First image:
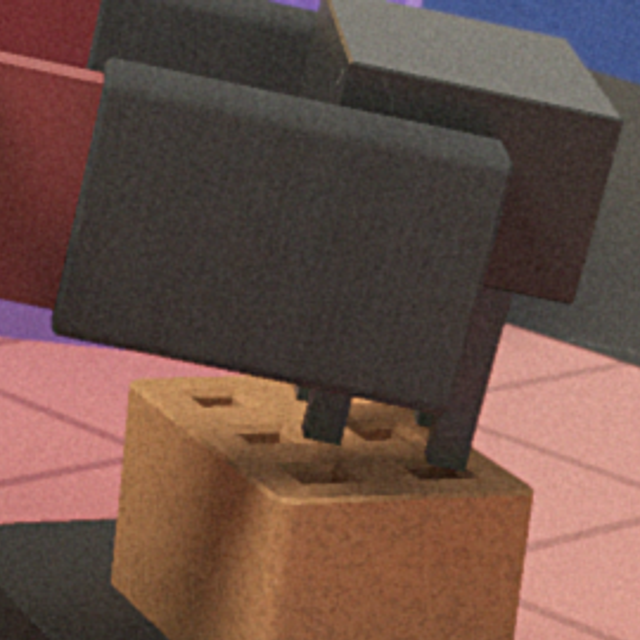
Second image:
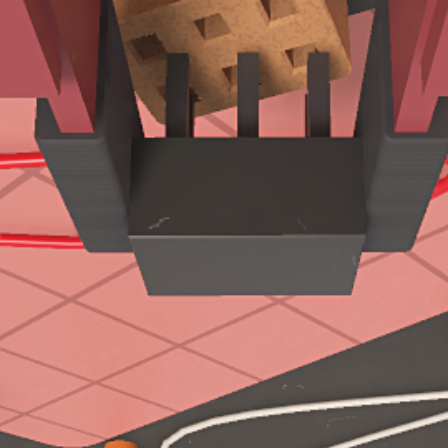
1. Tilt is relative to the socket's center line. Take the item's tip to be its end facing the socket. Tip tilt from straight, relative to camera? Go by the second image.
7.4° toward the camera.
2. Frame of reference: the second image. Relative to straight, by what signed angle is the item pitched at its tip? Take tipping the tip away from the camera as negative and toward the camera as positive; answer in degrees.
+7.4°
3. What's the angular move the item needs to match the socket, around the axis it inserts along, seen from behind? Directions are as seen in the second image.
20.6 degrees counterclockwise
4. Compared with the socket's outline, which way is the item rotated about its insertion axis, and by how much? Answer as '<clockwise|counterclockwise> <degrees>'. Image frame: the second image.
clockwise 20.6
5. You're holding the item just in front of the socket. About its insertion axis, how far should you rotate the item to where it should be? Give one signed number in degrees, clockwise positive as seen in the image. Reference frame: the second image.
-20.6°
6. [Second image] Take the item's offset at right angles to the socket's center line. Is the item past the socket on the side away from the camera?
Yes
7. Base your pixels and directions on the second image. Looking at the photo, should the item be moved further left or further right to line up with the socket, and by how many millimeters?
Further left, 4.0 mm
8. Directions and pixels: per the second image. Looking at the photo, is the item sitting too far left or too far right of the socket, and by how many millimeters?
Too far right, 4.0 mm
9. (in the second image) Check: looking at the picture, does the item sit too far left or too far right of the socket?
Too far right
